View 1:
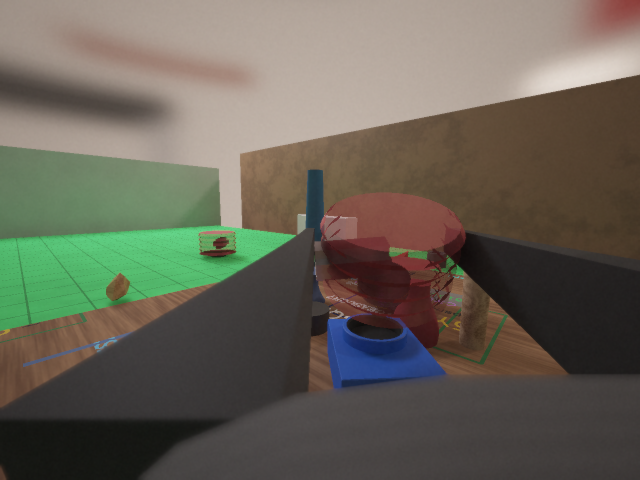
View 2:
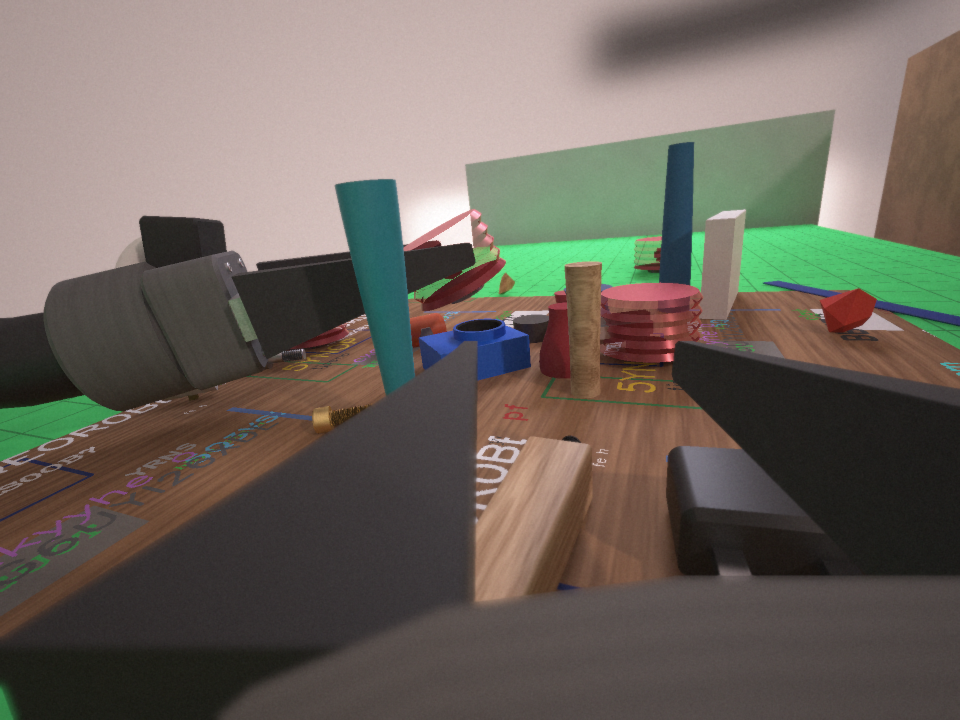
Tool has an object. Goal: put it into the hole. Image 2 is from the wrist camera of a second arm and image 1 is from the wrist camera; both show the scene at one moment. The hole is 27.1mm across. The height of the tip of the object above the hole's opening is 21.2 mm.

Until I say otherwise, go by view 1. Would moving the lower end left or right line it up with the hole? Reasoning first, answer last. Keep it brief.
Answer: Lower end at x=382, y=290, hole at x=374, y=325
Gap along the axis ≈ 21.2 mm
Pushed straight in, it lands at x=380, y=331
Its miss has a component of 6.6 px right
Scale that way ≈ 2.01 px/mm
Offset = 6.6 / 2.01 = 3.3 mm
So: left
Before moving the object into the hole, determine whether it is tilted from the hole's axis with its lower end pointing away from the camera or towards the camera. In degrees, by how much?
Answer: away, 23°
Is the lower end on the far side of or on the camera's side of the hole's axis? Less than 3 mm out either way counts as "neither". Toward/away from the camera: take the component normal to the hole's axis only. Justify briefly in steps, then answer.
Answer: View 1: lower end at x=382, y=290, hole at x=374, y=325
View 2: lower end at x=467, y=293, hole at x=478, y=325
Let g be the gap along the axis, d the offset away from view 1's camera, and s the offset to the right in view 1
s ≈ 3.3 mm
In view 1 it looks 17.0 mm out along the axis: 0.91 g + 0.42 d - 0.01 s = 17.0
In view 2 it looks -4.8 mm across the axis (right is positive): 1.0 d + 0.09 s = -4.8
Solving: g = 21.1 mm, d = -5.1 mm
So: camera's side
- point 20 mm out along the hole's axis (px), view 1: x=375, y=288
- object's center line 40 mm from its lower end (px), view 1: x=389, y=216
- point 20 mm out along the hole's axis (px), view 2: x=475, y=293
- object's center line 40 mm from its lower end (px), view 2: x=433, y=233
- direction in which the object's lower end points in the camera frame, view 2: [0.48, 0.80, 0.37]
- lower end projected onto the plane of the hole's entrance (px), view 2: x=471, y=327
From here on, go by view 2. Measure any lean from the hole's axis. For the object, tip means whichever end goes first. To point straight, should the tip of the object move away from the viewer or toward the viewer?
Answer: toward
